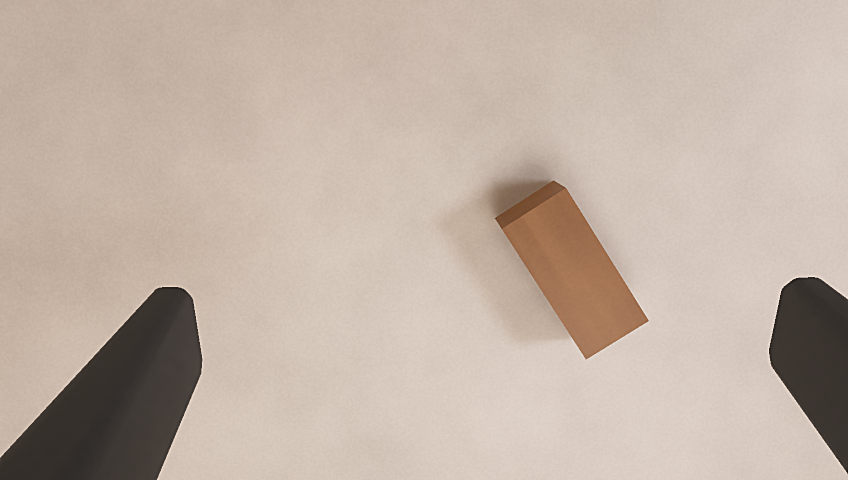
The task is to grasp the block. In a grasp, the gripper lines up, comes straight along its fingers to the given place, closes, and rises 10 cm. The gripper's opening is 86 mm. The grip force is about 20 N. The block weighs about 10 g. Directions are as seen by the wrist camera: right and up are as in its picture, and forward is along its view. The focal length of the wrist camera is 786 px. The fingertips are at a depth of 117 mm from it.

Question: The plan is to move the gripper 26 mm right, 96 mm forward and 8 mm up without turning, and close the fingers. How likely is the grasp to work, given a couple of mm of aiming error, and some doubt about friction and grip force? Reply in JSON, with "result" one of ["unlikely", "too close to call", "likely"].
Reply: {"result": "too close to call"}
